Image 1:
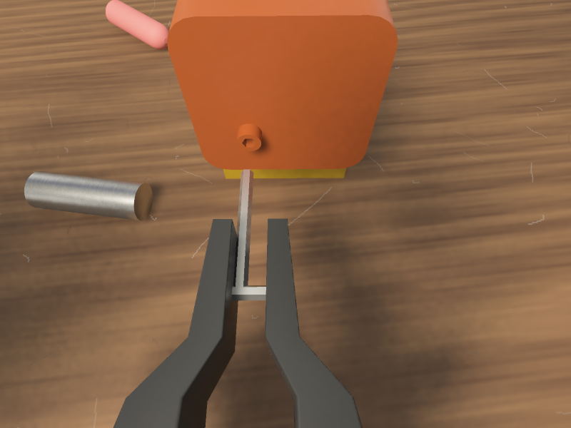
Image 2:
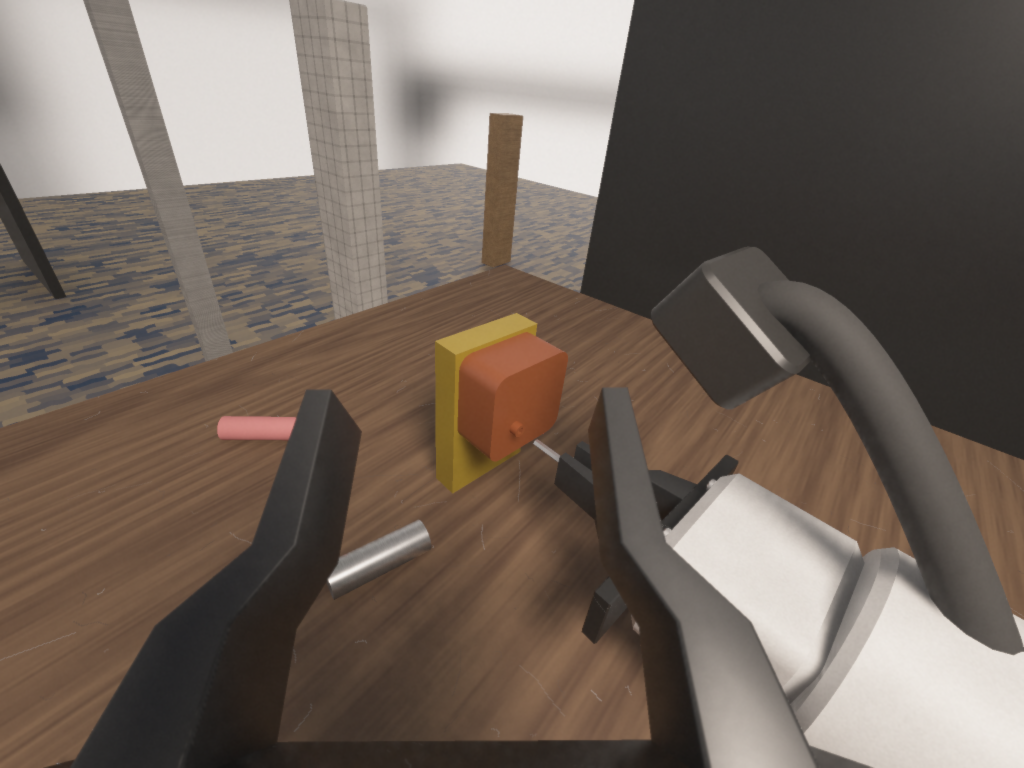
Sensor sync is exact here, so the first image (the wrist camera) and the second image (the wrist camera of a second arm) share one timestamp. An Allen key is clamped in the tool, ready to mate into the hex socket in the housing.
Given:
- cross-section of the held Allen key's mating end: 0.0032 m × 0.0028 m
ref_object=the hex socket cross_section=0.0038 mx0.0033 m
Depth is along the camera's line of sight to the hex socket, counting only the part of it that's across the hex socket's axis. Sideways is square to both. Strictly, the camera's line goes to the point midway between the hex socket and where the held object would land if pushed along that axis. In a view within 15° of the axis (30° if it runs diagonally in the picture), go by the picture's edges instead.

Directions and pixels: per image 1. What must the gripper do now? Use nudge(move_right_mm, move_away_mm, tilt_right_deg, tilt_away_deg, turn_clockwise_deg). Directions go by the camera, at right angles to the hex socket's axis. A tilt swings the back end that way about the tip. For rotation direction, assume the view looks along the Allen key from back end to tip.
nudge(0.0, 0.1, 0, 0, 0)
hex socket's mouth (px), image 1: (249, 143)
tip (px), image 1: (247, 172)
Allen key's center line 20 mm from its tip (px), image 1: (242, 244)
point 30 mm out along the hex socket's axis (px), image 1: (242, 245)
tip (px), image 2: (535, 441)
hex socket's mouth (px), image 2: (520, 431)
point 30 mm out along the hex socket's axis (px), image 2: (569, 466)
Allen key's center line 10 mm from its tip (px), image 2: (551, 453)
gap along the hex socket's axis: 9.7 mm
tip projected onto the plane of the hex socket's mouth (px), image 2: (520, 431)
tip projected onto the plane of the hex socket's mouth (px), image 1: (249, 143)
